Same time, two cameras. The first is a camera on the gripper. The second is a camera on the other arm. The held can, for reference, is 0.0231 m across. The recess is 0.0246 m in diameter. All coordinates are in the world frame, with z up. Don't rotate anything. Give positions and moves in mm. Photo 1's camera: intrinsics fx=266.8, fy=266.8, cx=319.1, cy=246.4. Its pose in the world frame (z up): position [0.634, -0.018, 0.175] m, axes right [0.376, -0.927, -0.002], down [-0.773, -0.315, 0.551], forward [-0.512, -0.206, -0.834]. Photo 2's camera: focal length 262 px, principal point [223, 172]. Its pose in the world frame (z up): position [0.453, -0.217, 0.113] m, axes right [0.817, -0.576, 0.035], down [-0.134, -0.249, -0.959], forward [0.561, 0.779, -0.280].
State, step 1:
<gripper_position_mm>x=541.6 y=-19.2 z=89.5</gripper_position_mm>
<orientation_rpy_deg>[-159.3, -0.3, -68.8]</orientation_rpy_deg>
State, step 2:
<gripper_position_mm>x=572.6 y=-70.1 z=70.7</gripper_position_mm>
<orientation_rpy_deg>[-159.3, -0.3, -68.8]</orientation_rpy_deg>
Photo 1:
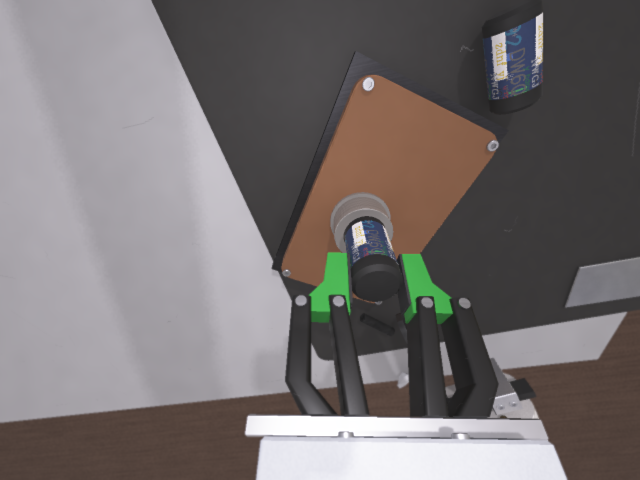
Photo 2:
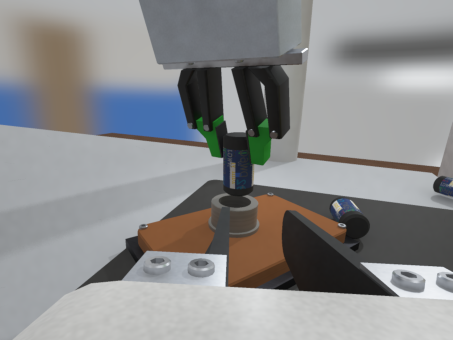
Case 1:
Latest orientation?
[-159.3, -0.3, -68.8]
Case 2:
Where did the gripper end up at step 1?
x=541.6 y=-19.2 z=89.5
